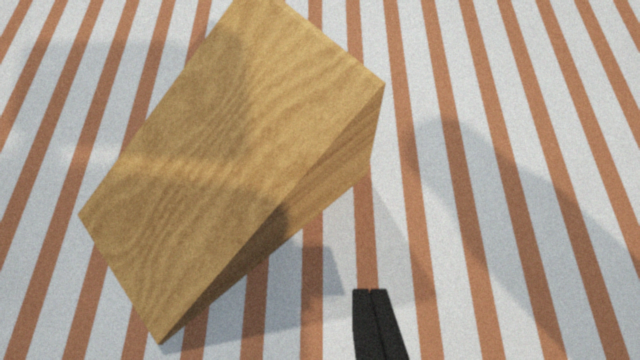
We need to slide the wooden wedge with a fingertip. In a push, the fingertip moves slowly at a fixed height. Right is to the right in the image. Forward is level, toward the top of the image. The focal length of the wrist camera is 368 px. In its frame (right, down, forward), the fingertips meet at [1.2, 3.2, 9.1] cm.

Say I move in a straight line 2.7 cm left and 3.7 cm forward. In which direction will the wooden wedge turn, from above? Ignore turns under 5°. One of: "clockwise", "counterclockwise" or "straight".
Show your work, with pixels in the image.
The push goes from [369, 310] to [268, 175].
In the image, it goes mostly up.
The center of mass is at [246, 151]. Projected to the push's height, it's at [245, 147].
The push's line passes through the center of mass.
Pushing up, through the center of mass, slides it with almost no turn.
Answer: straight

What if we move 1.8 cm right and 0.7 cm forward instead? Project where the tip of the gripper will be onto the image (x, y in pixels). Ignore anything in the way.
[438, 279]

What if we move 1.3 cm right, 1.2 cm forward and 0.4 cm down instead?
[413, 264]
